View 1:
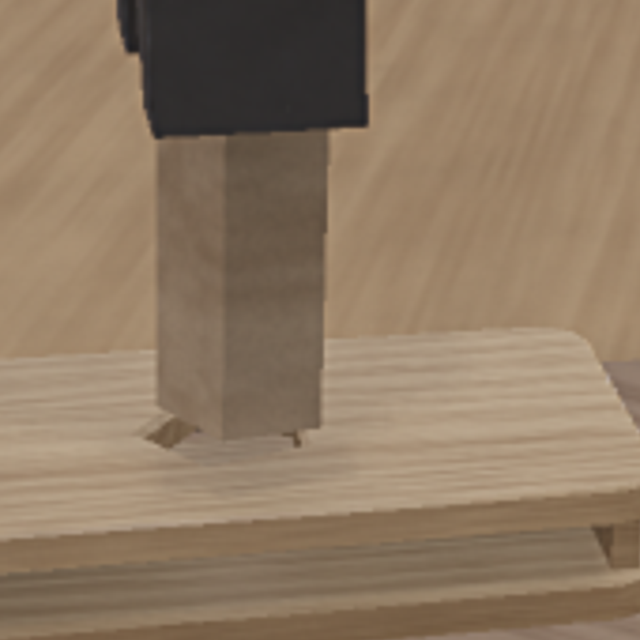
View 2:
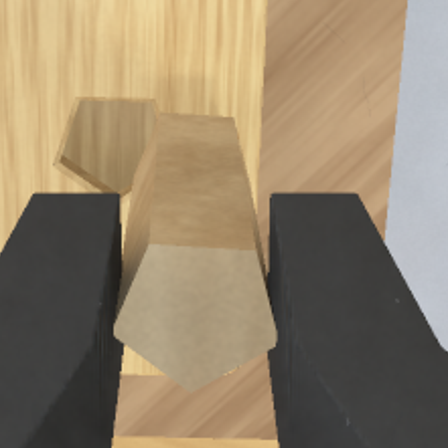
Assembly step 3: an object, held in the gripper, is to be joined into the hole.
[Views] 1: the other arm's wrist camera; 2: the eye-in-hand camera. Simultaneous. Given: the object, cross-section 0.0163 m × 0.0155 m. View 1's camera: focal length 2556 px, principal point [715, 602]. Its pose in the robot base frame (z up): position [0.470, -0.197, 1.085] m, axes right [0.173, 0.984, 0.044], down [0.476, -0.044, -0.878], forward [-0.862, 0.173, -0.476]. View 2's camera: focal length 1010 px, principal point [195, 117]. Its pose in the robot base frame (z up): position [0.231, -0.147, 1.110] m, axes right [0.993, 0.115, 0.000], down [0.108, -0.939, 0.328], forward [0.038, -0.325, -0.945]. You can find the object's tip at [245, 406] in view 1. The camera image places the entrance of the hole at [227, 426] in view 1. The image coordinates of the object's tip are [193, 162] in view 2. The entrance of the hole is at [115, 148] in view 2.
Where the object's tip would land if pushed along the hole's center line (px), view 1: [249, 473]
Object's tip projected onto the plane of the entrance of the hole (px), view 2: [193, 144]
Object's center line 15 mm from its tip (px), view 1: [247, 263]

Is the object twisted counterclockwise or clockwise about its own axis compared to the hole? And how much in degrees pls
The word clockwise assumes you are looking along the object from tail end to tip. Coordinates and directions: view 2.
2.7 degrees clockwise

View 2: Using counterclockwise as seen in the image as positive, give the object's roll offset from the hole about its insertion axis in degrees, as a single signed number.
-2.7

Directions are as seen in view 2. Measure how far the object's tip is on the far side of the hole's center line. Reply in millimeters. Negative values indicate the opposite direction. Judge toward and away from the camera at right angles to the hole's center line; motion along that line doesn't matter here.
-2

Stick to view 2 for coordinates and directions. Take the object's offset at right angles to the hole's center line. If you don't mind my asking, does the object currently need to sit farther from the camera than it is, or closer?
farther
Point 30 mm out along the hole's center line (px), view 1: [213, 147]
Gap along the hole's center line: 7 mm
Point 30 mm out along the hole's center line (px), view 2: [96, 239]

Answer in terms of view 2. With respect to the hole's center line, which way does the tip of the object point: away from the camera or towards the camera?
Away
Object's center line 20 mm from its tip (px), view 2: [194, 216]

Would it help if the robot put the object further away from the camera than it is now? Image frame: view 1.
Yes

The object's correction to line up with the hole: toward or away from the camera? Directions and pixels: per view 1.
Away
